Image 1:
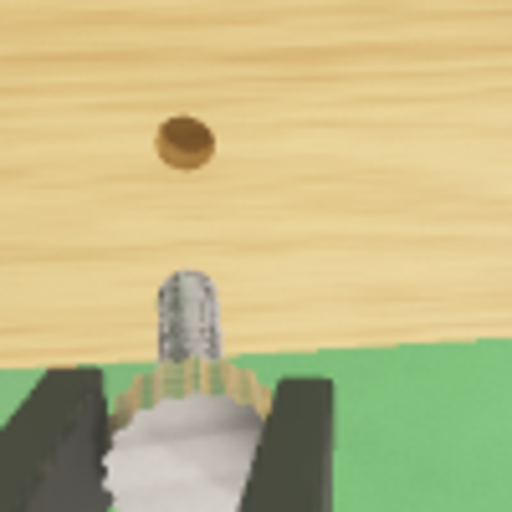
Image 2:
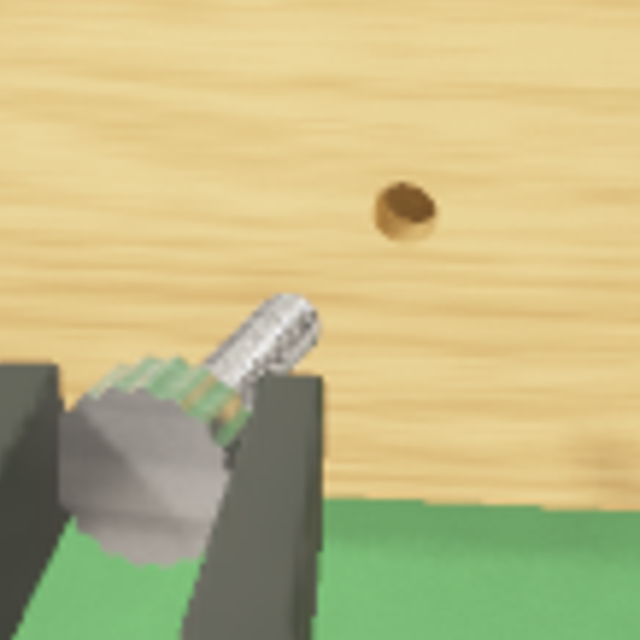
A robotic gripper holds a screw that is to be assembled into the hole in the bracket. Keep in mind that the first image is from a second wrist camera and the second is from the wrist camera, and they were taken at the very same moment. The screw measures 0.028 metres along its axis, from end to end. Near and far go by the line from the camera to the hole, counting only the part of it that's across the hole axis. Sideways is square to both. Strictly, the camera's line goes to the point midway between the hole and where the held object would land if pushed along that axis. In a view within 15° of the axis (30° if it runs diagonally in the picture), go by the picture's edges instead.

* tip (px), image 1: (187, 293)
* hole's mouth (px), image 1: (185, 143)
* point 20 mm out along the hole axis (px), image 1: (164, 213)
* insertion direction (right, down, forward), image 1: [-0.14, -0.38, 0.91]
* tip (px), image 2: (291, 322)
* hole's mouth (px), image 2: (404, 213)
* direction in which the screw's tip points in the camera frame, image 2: [0.21, -0.27, 0.94]
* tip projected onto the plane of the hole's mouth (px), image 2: (370, 187)
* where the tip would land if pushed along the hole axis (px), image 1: (217, 164)
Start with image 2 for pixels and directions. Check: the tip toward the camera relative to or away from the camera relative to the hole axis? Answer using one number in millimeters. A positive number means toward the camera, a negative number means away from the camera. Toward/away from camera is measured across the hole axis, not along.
0.8
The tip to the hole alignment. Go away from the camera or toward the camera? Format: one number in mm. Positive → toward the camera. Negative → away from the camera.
-0.8
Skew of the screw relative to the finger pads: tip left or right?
right
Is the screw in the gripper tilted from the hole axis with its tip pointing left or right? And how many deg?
right, 7 degrees
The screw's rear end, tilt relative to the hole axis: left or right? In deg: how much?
left, 7 degrees
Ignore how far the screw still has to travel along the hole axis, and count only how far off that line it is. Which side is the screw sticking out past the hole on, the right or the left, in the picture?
left
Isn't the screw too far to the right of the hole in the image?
No
